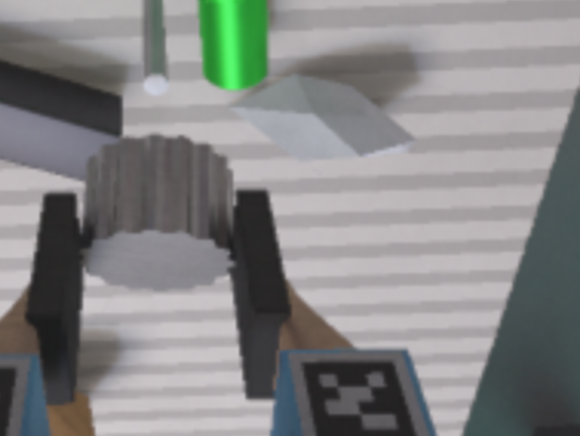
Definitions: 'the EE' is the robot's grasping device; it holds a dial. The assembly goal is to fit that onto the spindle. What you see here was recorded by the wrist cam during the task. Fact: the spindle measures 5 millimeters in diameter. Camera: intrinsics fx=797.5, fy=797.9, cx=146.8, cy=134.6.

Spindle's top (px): [156, 84]
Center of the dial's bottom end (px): [158, 172]
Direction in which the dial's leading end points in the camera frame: [0.03, -0.85, 0.53]
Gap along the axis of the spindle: 25 mm
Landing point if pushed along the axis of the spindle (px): [155, 96]

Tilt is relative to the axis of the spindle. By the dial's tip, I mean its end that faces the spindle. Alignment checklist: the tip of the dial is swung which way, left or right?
right

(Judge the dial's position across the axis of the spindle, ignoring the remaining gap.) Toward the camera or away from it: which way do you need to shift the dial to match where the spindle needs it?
Toward

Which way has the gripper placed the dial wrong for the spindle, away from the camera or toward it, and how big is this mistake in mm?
Away from the camera, 3 mm.

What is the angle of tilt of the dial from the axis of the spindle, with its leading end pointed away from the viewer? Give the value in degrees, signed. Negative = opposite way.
-21

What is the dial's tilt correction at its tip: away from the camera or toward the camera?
The tip needs 21° away from the camera.
